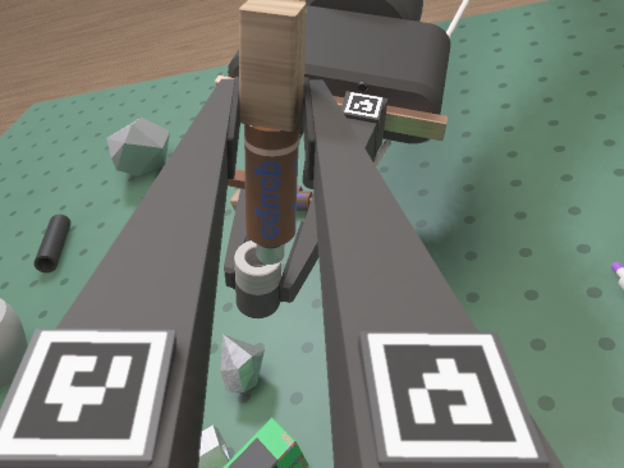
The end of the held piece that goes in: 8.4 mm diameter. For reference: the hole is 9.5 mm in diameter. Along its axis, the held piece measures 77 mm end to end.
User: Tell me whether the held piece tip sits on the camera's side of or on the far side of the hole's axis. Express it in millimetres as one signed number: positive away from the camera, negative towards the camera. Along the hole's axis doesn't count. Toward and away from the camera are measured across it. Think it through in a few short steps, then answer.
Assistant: Leading end at (270, 255), hole at (258, 256)
Gap along the axis ≈ 30.2 mm
Pushed straight in, it lands at (269, 320)
Its miss has a component of 64.1 px towards the camera
Scale that way ≈ 2.38 px/mm
Offset = 64.1 / 2.38 = 26.9 mm
Final answer: -26.9
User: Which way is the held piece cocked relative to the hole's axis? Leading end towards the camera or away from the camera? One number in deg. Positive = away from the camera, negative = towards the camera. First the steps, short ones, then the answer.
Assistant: If it were straight, the held piece would be seen about 42° from end-on
It's seen about 48° from end-on
Its tail end leans 48 - 42 = 6° away from the camera, so its leading end points towards the camera
Final answer: -6
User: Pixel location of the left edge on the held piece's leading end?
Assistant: (256, 255)
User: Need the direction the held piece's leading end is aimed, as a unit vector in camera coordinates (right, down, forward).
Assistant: [-0.02, 0.89, 0.46]
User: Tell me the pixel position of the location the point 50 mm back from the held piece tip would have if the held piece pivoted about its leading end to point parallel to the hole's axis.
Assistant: (272, 115)
